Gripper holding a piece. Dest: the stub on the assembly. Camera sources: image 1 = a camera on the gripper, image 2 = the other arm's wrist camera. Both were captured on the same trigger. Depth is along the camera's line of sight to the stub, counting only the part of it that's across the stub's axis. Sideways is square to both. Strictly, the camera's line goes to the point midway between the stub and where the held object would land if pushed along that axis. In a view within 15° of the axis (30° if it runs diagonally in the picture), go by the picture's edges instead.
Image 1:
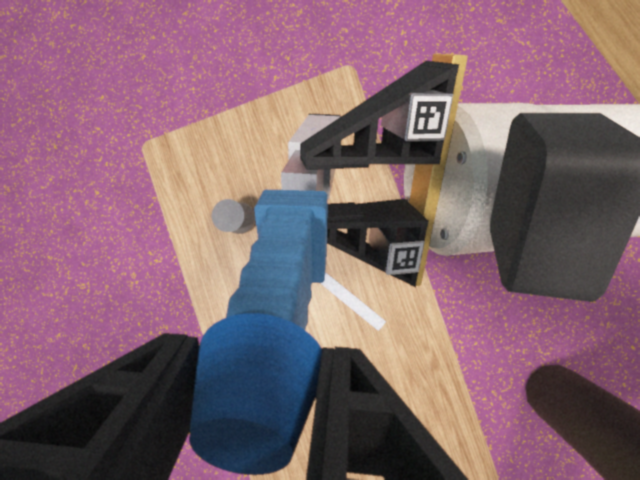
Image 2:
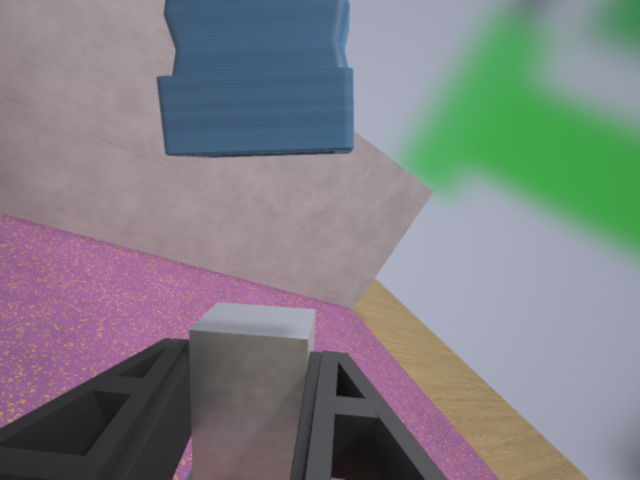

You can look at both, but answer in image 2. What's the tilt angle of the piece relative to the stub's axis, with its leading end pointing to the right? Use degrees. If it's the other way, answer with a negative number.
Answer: 4

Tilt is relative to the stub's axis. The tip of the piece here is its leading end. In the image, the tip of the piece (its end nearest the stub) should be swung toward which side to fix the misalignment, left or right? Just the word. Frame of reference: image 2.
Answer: left

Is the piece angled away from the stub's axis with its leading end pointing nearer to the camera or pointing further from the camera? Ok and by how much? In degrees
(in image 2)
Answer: further, 1°

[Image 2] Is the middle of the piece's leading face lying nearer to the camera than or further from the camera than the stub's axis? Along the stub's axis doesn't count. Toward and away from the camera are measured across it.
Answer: nearer

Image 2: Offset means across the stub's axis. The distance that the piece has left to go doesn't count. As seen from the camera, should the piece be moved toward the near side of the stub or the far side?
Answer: far

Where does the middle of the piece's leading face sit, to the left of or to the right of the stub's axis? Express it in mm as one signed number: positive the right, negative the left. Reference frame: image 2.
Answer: 1.7

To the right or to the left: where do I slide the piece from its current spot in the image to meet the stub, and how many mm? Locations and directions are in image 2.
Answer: To the left, 1.7 mm
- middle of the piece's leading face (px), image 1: (296, 228)
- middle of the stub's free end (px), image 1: (298, 199)
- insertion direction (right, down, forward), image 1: [0.10, -0.48, 0.87]
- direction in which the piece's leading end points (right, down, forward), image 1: [0.07, -0.54, 0.84]
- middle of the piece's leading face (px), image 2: (270, 154)
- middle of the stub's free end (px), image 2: (257, 318)
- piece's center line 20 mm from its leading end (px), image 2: (262, 21)
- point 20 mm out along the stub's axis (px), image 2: (259, 215)
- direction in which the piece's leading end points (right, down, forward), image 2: [0.03, 0.98, 0.21]
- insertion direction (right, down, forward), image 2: [-0.04, 0.98, 0.18]
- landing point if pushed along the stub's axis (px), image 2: (267, 328)
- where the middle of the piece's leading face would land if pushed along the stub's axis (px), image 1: (308, 193)

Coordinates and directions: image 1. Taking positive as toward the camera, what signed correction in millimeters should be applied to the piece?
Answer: -3.8 mm

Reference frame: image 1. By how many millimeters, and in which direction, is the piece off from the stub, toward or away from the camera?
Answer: 3.8 mm toward the camera

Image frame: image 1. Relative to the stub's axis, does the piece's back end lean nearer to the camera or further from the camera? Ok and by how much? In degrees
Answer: further, 3°

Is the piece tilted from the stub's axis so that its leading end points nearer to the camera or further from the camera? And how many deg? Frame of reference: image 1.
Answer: nearer, 3°
